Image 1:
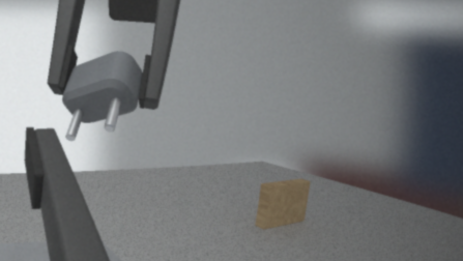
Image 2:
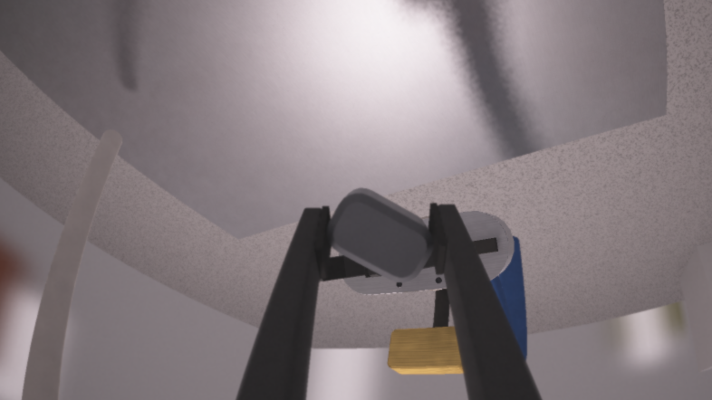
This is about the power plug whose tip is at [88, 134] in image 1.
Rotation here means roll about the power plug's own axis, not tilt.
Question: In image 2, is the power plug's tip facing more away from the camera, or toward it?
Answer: away
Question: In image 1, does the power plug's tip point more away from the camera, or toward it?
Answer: toward
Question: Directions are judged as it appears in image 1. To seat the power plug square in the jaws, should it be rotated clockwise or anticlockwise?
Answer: clockwise
